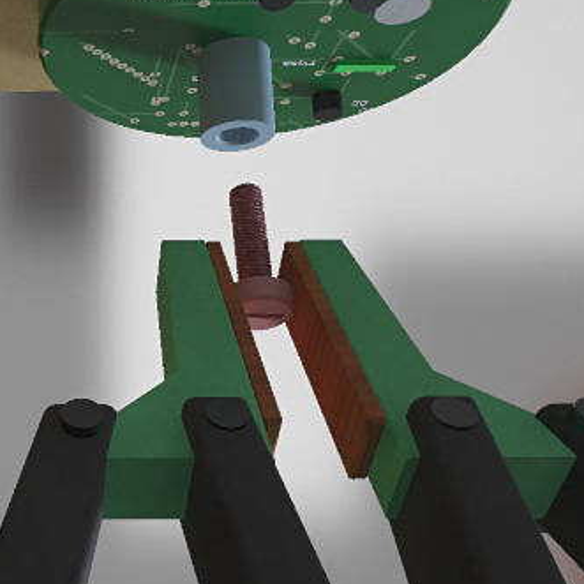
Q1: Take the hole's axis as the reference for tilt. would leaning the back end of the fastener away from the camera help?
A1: yes
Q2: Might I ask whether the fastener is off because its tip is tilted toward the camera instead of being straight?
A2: No
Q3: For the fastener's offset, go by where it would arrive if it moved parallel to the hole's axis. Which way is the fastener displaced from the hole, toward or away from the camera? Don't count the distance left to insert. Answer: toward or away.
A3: toward
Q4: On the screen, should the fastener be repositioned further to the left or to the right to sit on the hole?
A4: It should be repositioned further to the left.
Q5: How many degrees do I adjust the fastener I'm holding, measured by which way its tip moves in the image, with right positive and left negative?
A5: 2°
